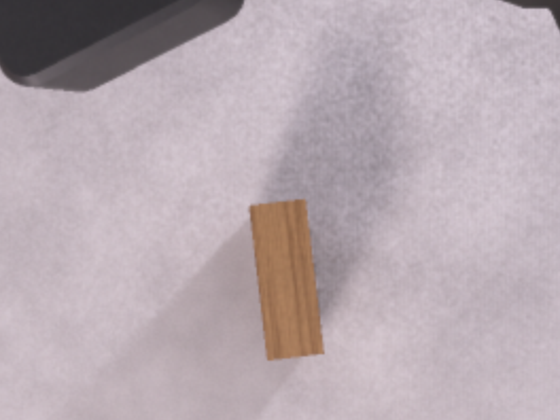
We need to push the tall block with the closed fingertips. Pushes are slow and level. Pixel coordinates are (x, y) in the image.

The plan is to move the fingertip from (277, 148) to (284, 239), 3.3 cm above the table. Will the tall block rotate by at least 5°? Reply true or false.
false
